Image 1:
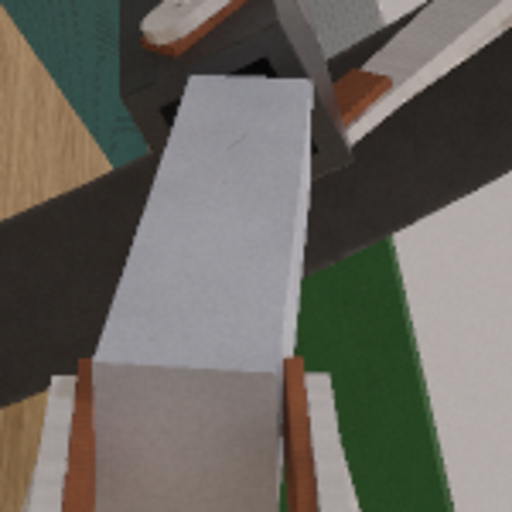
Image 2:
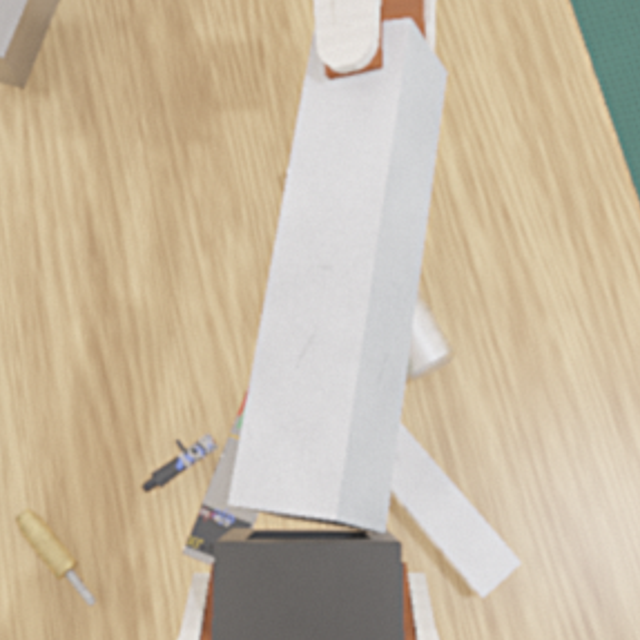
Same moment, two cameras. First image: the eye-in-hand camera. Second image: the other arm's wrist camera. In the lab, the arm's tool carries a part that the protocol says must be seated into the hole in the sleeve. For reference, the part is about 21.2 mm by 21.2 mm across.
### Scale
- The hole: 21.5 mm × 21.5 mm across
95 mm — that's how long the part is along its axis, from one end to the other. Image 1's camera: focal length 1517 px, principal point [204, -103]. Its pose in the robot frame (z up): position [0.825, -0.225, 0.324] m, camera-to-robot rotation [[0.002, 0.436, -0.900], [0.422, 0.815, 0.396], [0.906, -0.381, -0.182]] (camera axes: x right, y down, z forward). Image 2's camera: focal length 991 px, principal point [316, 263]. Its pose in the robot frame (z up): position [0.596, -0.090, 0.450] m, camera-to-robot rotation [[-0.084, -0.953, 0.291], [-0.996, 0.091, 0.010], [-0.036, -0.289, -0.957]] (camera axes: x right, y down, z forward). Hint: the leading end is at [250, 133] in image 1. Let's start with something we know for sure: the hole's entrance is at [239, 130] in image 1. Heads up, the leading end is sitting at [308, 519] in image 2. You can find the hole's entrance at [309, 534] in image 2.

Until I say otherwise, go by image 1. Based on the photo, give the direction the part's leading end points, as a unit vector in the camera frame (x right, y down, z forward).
[0.11, -0.23, 0.97]
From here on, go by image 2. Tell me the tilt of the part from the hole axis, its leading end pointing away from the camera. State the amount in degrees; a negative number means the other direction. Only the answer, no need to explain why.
-6
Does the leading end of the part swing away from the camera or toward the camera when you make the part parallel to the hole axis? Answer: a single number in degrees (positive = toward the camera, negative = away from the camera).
-6
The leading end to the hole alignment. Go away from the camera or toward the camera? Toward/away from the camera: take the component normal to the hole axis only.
away
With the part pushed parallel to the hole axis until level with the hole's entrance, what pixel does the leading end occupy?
[308, 535]
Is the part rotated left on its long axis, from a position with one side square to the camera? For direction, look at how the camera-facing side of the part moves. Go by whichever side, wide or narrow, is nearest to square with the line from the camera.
yes
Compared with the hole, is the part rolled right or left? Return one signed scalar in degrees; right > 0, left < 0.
-27
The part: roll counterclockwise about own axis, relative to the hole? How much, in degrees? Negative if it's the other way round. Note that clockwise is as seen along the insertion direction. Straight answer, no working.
-27
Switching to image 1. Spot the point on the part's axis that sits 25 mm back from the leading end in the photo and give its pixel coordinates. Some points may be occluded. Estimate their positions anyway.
[238, 193]
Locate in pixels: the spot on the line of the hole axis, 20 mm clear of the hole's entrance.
[248, 187]
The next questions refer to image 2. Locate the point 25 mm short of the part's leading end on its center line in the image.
[329, 382]
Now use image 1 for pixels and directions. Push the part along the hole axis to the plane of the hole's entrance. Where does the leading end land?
[249, 126]
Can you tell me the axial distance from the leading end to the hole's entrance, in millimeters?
2.8
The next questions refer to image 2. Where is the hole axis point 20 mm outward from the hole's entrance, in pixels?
[309, 422]
